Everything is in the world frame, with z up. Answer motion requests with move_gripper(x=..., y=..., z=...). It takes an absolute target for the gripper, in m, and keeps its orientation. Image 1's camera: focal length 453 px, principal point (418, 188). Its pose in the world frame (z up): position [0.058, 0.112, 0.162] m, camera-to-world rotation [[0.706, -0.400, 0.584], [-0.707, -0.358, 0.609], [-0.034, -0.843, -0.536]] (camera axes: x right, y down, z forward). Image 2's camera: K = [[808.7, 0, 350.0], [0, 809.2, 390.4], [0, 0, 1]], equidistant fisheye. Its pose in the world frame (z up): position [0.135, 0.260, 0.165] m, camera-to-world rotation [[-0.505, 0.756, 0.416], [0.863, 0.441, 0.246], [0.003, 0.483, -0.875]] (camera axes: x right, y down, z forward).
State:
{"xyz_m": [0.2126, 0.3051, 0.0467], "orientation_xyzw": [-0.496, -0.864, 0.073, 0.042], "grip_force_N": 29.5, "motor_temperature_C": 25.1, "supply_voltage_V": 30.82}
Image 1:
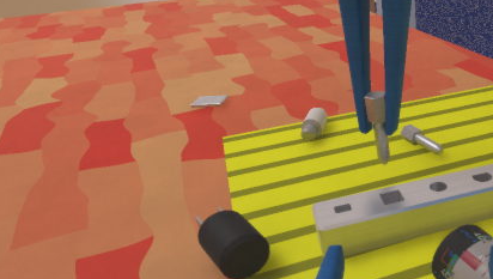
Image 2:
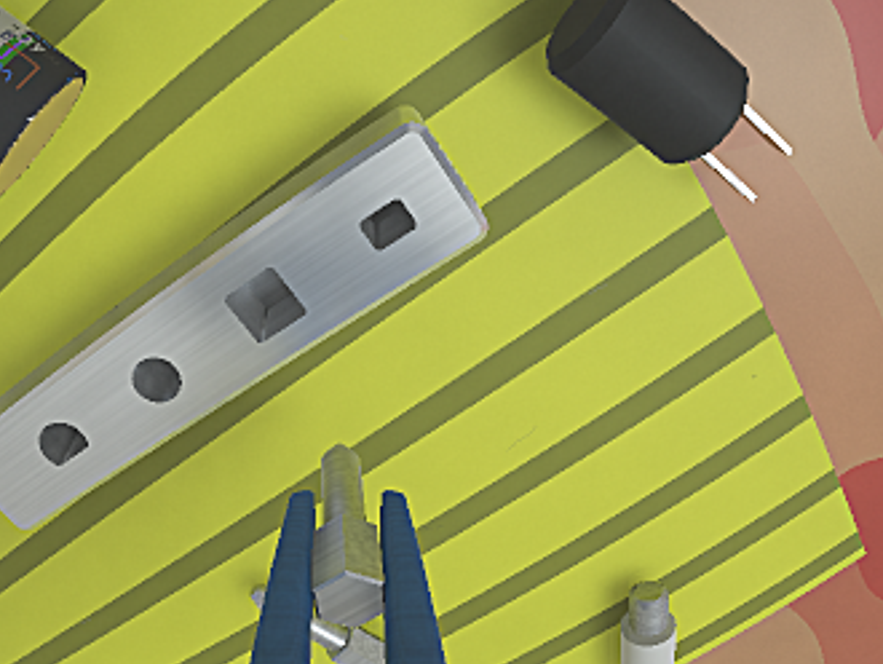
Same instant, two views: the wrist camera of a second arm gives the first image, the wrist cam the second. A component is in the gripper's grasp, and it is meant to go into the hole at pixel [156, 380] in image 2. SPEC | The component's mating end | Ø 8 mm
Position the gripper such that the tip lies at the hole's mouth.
move_gripper(x=0.2188, y=0.2655, z=0.0433)
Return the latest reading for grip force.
29.5 N
